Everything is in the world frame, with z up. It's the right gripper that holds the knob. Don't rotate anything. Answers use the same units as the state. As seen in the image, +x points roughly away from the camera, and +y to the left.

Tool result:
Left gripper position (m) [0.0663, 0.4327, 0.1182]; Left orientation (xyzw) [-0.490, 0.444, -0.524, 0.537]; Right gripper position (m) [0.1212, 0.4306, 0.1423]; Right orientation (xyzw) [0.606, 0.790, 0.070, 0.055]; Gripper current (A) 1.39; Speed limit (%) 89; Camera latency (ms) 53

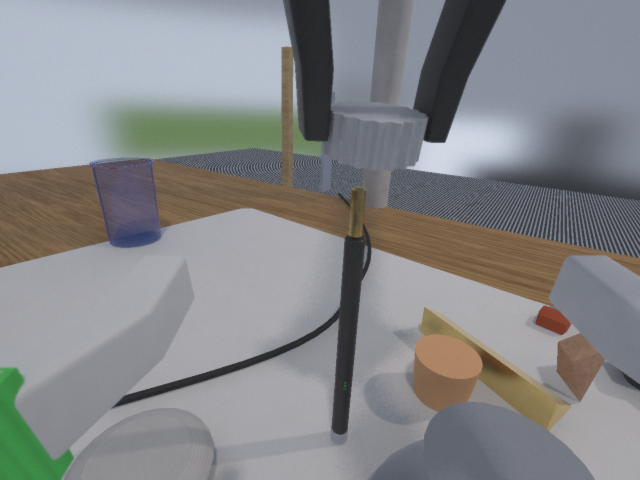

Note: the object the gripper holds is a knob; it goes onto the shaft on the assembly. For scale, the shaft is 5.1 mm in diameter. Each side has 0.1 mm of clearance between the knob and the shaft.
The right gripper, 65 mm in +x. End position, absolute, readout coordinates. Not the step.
[0.1862, 0.4306, 0.1423]
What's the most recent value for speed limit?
89%
